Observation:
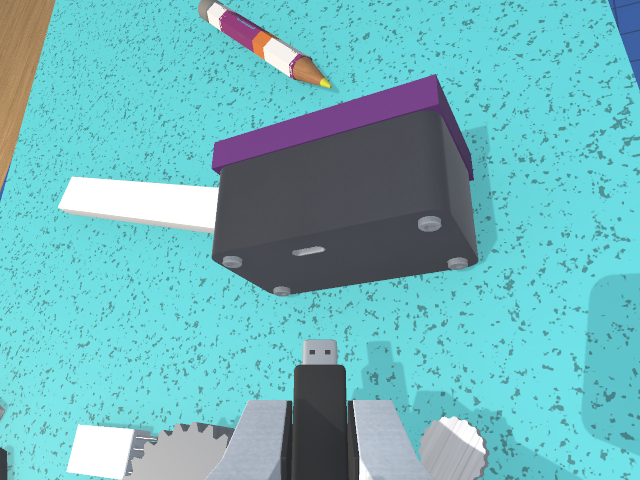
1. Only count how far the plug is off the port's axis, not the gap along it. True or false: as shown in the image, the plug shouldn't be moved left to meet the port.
False
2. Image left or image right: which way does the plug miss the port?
Image right
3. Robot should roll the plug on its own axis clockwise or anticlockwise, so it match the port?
anticlockwise
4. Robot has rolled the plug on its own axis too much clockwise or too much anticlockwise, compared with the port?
clockwise
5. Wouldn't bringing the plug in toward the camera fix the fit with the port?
No
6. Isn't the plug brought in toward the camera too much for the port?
Yes
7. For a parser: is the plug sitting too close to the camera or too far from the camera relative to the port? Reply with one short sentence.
It is too close to the camera.
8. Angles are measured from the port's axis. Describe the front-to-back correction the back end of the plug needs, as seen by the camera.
Leaning away from the camera
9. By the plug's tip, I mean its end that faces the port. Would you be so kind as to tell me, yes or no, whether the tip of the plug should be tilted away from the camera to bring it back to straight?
No
